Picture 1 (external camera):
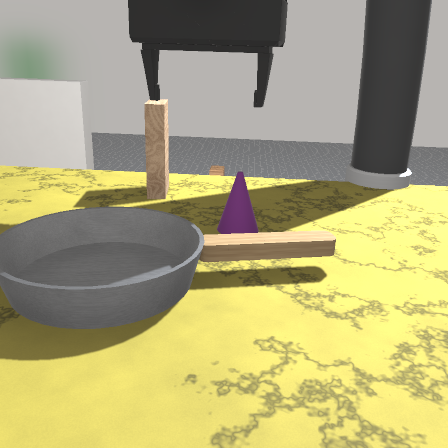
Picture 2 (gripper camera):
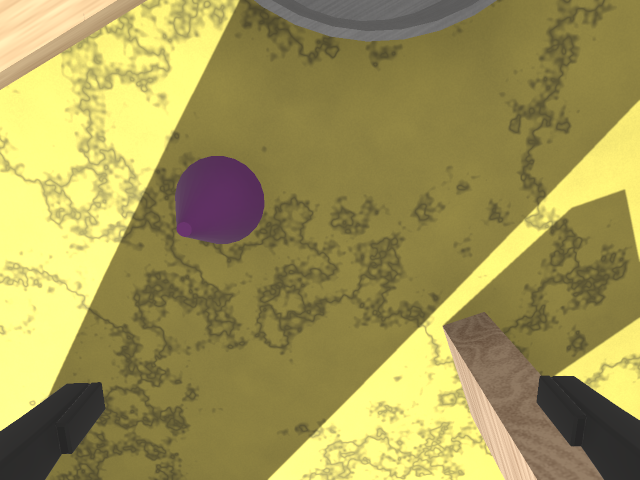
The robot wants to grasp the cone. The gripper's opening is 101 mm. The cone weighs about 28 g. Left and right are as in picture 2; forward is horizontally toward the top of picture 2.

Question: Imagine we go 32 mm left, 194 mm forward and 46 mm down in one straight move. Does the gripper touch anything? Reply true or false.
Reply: false
